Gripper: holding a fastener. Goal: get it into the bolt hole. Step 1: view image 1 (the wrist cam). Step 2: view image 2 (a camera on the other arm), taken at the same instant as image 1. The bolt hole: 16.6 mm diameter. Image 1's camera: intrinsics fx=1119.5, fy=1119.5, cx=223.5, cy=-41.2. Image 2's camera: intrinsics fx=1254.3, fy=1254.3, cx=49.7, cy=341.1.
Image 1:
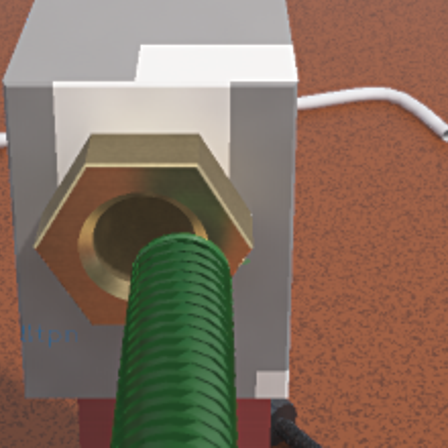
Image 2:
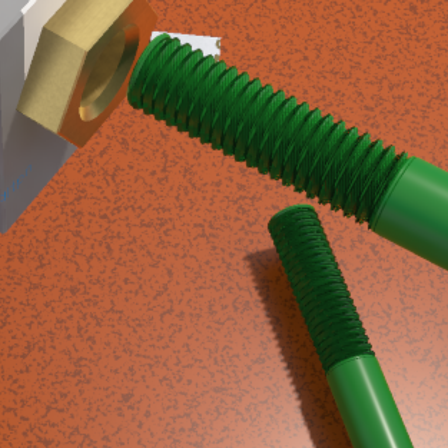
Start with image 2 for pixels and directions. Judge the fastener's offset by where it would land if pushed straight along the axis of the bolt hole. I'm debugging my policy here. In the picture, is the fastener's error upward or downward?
Upward
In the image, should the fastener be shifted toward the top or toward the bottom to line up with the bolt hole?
Toward the bottom
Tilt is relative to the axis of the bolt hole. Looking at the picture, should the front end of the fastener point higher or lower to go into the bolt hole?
higher
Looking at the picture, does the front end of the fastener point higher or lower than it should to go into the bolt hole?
lower
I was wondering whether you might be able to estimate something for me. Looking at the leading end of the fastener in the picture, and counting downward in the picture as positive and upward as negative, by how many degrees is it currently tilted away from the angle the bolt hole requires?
+2°
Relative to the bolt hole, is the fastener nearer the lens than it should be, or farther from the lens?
Farther
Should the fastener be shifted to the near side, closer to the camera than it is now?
Yes
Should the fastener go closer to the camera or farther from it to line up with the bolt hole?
Closer
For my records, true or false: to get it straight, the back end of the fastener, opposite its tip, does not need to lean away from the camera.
False
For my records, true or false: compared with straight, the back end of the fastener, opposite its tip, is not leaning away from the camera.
True
